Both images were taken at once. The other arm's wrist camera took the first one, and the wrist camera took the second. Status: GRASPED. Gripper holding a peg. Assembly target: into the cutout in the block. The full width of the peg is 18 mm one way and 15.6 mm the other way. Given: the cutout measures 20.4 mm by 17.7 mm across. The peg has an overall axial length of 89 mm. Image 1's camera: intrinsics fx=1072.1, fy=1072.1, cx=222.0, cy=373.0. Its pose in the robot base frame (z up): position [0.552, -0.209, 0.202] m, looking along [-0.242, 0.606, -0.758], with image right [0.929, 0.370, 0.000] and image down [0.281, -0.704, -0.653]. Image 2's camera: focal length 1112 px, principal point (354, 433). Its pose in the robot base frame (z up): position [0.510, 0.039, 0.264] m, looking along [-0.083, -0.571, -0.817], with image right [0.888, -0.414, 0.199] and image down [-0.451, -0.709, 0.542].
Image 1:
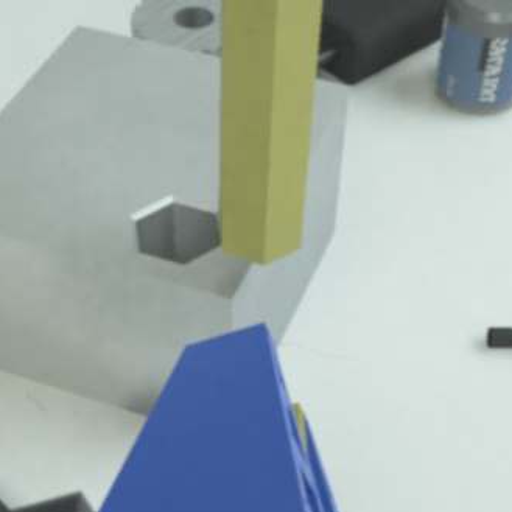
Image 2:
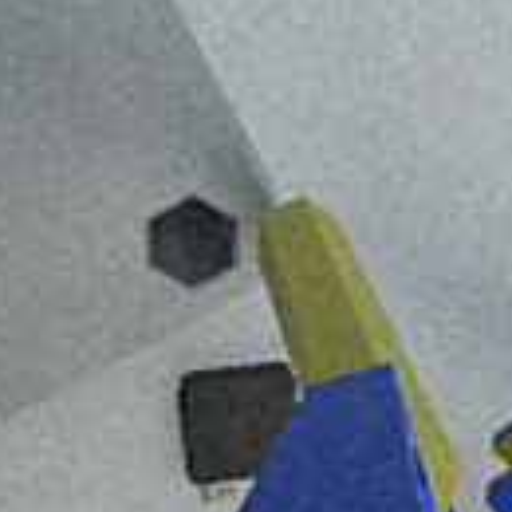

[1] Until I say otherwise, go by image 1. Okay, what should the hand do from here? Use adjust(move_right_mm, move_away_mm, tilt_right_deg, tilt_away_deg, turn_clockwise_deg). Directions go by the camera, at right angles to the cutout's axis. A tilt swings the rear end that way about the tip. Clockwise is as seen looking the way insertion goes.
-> adjust(-16.8, 12.4, -1, -1, -4)
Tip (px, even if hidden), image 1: (259, 237)
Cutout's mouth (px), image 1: (178, 229)
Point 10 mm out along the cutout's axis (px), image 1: (176, 192)
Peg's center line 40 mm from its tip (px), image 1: (267, 61)
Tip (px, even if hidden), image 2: (297, 237)
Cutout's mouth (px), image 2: (192, 245)
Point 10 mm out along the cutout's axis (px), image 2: (196, 265)
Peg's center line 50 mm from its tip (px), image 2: (344, 354)
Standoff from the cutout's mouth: 8.8 mm
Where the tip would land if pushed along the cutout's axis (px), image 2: (290, 220)
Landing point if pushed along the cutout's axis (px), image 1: (258, 268)
